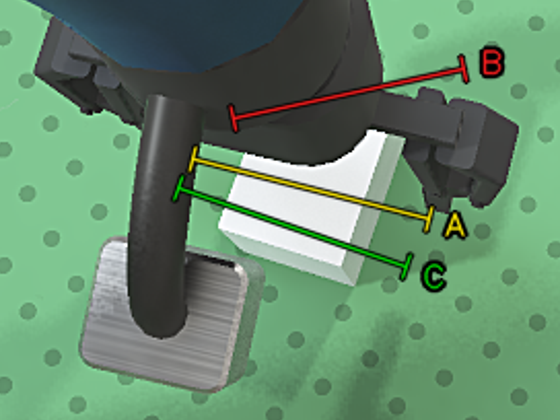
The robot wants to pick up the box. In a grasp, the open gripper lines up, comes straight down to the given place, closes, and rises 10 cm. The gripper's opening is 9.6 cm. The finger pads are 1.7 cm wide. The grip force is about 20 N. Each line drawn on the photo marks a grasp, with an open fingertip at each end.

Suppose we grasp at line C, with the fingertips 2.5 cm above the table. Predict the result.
It's held firmly, and lifts cleanly.
